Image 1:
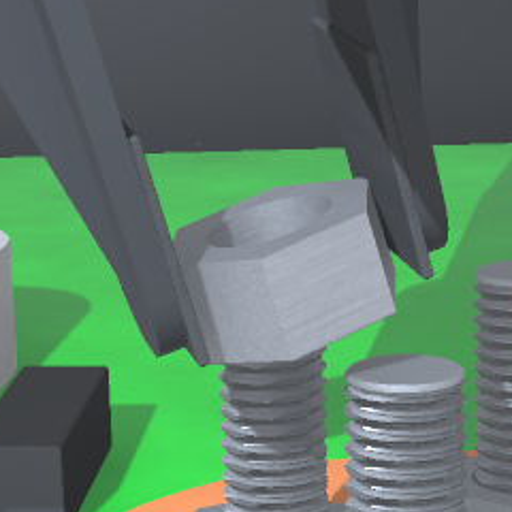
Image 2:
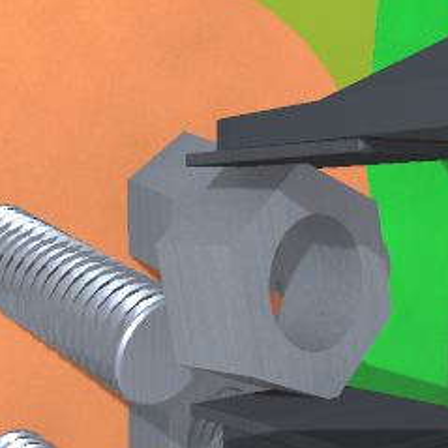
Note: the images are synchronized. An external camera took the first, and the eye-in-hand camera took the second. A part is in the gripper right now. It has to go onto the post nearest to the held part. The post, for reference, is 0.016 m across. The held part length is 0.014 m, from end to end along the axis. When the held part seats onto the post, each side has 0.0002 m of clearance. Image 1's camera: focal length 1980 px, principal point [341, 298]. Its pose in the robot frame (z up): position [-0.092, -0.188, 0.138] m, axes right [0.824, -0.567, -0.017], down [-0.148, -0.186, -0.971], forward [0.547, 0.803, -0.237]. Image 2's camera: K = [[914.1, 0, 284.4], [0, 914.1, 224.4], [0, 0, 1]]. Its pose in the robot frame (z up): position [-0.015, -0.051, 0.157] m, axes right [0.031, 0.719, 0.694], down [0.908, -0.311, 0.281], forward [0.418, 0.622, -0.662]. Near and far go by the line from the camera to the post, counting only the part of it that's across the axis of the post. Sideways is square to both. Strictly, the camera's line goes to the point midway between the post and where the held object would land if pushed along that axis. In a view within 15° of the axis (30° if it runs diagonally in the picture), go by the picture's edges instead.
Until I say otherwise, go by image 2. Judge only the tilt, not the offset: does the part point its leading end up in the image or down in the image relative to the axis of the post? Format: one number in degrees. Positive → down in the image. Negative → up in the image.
14

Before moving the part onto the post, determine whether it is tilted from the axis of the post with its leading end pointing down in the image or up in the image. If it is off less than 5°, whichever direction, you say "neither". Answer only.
down

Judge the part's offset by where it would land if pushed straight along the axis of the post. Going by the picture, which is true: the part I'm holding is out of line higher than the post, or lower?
higher

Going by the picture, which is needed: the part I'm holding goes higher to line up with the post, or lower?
lower

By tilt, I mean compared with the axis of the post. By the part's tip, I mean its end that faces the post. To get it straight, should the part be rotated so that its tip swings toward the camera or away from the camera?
Toward the camera

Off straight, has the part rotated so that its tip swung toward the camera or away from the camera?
Away from the camera

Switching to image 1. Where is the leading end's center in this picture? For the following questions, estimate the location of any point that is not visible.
[299, 319]

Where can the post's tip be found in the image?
[405, 369]

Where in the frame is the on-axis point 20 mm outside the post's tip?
[403, 214]

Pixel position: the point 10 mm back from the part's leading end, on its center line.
[276, 247]

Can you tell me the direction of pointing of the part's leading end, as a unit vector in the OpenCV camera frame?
[0.28, 0.91, 0.32]

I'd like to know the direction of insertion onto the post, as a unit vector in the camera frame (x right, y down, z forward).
[0.02, 0.97, 0.24]

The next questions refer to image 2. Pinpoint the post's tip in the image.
[166, 352]

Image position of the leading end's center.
[241, 278]

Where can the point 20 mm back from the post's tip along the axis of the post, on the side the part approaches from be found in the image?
[268, 415]

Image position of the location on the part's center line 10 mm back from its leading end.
[297, 281]

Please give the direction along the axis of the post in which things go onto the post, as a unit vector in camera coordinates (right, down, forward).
[-0.69, -0.28, 0.66]

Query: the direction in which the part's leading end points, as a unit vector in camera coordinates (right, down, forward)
[-0.71, 0.00, 0.71]

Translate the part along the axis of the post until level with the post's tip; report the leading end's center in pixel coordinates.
[209, 262]

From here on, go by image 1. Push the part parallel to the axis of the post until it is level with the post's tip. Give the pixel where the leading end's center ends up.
[300, 368]

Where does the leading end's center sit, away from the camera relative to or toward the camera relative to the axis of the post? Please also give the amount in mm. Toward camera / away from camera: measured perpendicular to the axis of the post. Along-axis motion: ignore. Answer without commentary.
1.0 mm away

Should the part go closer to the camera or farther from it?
Closer
